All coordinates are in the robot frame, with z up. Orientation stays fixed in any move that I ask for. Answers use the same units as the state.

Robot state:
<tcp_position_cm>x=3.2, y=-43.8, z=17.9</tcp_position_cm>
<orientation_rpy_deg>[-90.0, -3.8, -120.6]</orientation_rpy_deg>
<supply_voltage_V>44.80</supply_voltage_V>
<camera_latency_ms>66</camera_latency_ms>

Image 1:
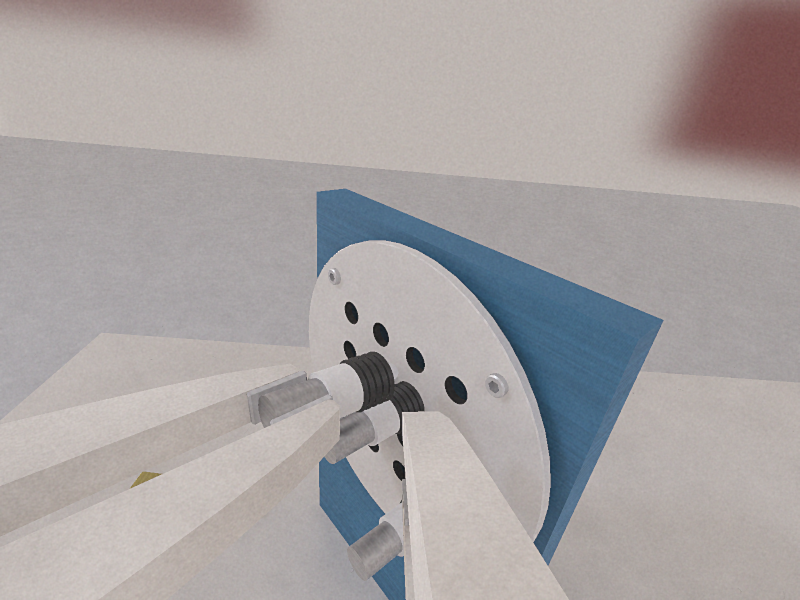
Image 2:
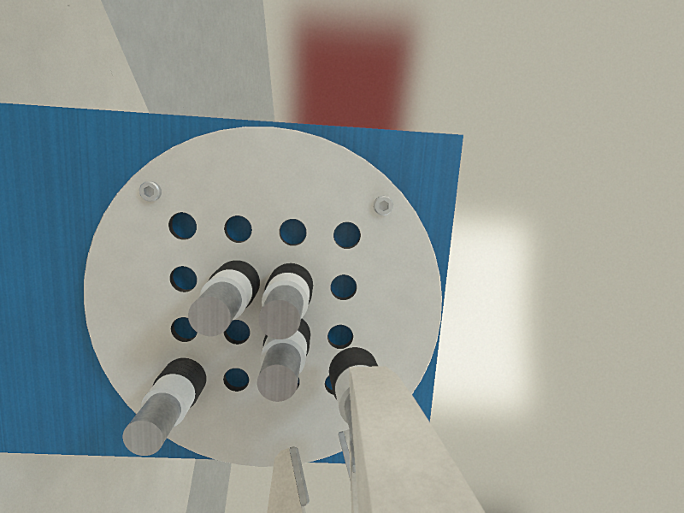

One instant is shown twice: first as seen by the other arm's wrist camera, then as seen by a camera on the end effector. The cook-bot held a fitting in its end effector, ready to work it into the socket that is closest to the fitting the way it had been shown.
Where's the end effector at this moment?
x=3.2, y=-43.8, z=17.9
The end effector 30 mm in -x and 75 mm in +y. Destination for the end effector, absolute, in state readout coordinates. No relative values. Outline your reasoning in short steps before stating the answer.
Now at x=3.2, y=-43.8, z=17.9
Move by x=-3.0, y=7.5, z=0.0
x: 3.2 - 3.0 = 0.2
y: -43.8 + 7.5 = -36.3
z: 17.9 + 0.0 = 17.9
=> x=0.2, y=-36.3, z=17.9
